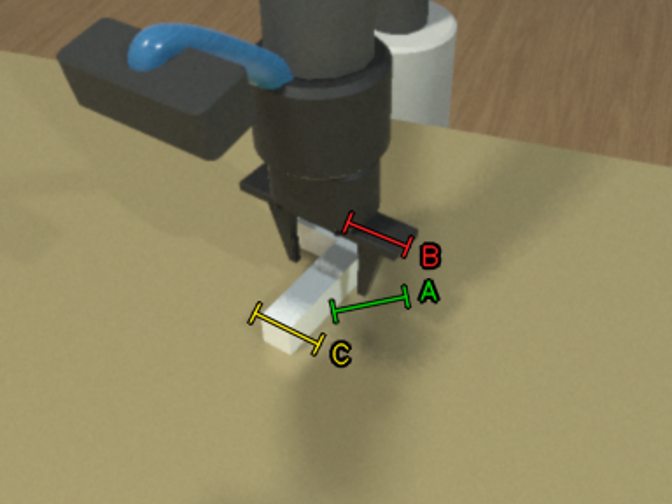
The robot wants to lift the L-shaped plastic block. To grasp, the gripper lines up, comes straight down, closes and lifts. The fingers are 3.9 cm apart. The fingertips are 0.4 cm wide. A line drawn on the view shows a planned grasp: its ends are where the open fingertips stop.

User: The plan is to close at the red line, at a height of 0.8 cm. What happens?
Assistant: The fingers miss it, and close on air.
